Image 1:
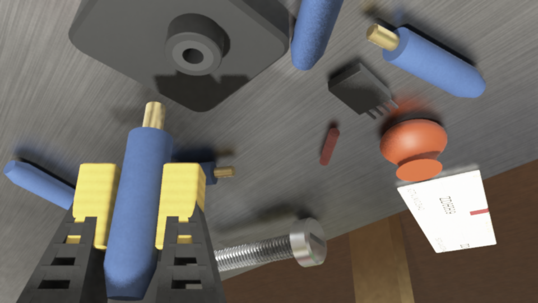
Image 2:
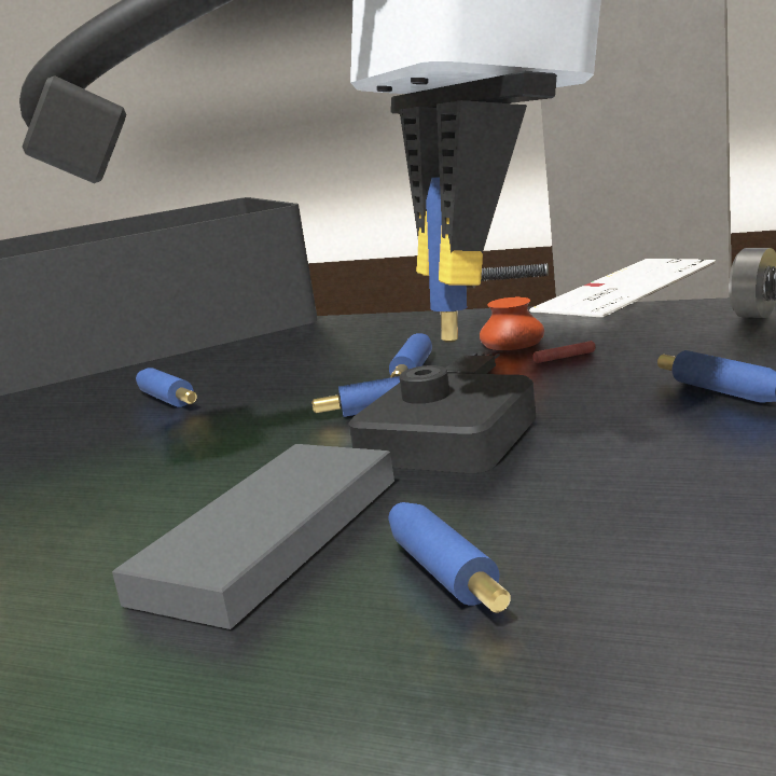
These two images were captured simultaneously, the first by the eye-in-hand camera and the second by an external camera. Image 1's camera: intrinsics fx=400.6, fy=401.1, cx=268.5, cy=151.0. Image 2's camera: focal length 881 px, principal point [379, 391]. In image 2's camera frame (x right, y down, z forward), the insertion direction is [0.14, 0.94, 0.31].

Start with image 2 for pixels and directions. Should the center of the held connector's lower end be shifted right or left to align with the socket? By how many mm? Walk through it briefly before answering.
Leading end at [449, 340], socket at [423, 372]
Gap along the axis ≈ 12.0 mm
Pushed straight in, it lands at [453, 375]
Its miss has a component of 30.2 px right
Scale that way ≈ 2.96 px/mm
Offset = 30.2 / 2.96 = 10.2 mm
Answer: 10.2 mm left
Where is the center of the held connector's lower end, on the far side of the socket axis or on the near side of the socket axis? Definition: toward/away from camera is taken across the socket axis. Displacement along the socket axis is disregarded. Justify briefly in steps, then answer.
Image 2: leading end at [449, 340], socket at [423, 372]
Image 1: leading end at [156, 104], socket at [193, 56]
Let g be the gap along the axis, d the offset away from image 2's camera, and s the offset to the right in image 2
s ≈ 10.2 mm
In image 2 it looks 9.2 mm out along the axis: 0.96 g + 0.29 d - 0.01 s = 9.2
In image 1 it looks -8.0 mm across the axis (right is positive): 1.0 d - 0.04 s = -8.0
Solving: g = 12.0 mm, d = -7.6 mm
Answer: near side
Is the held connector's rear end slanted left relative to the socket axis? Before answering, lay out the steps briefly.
Leading end at [449, 340]
10 mm back along its center line: [448, 311]
If it were straight, that would be at [446, 311]
The difference has a component of 2.5 px right
At about 3.07 px/mm, that's 2.5 / 3.07 = 0.8 mm
Its rear end leans asin(0.8 / 10) = 5° that way, so its leading end points left
Answer: no
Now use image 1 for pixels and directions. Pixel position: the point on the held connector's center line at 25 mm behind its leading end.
[143, 185]
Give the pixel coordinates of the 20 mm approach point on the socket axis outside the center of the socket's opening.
[184, 110]
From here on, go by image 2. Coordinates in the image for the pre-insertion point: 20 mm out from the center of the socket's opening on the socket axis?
[415, 316]
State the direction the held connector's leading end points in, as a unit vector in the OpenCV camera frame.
[0.06, 0.96, 0.28]
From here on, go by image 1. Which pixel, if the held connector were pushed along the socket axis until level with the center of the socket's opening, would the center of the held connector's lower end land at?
[162, 74]
